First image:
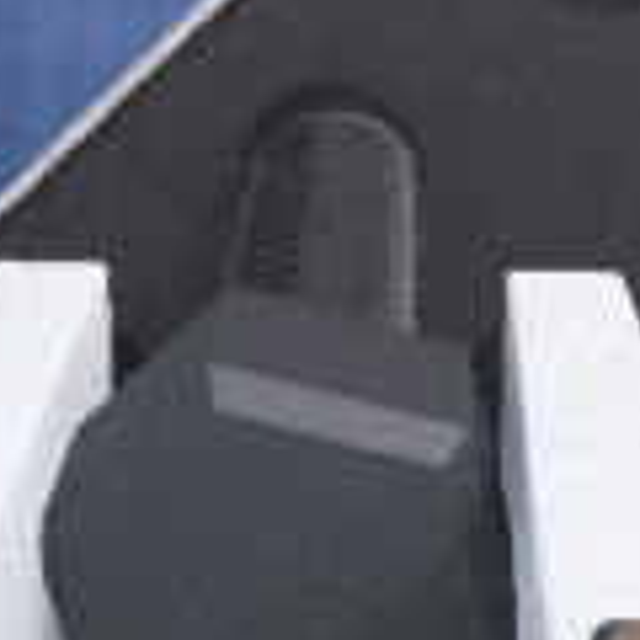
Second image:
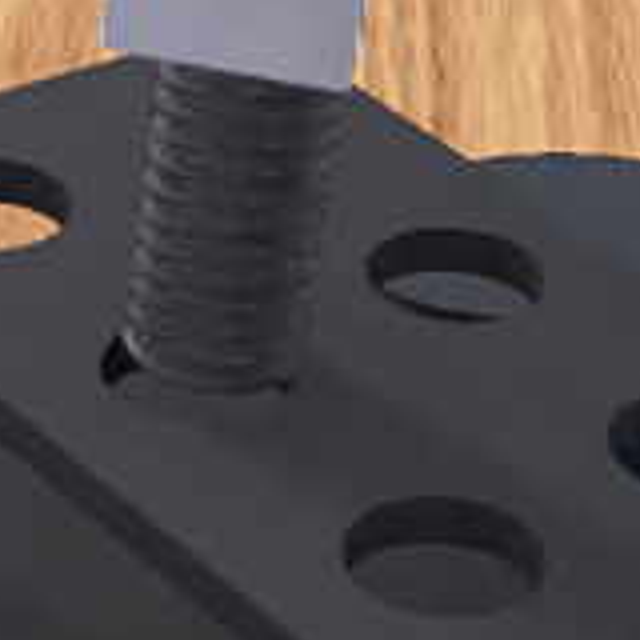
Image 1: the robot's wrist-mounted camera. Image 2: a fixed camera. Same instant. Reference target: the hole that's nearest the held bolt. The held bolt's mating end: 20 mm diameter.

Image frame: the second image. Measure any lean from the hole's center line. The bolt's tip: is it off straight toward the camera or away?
Toward, by 3°.
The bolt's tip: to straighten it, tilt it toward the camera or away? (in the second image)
Away, by 3°.
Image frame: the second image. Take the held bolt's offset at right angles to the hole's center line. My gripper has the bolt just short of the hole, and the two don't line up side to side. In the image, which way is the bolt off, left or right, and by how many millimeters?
Right, 1.5 mm
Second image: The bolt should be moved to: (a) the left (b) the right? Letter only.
a
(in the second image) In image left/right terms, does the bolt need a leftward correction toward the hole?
Yes
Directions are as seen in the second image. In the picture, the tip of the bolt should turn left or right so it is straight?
right
